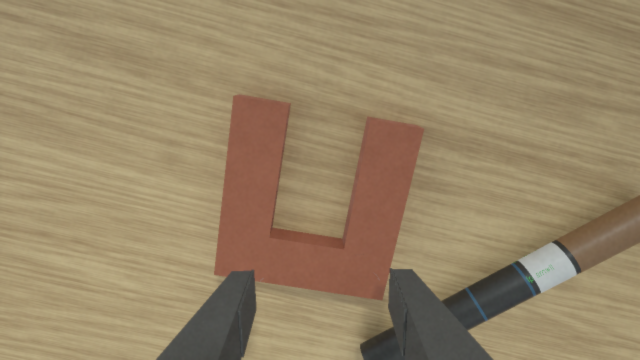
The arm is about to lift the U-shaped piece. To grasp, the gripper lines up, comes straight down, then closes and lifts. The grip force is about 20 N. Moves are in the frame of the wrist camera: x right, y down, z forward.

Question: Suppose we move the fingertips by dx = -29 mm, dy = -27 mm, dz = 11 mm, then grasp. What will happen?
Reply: It's held firmly, and lifts cleanly.

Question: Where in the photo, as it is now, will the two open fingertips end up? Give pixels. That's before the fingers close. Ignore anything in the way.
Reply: (191, 217) and (315, 216)

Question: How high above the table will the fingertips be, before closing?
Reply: 9 mm
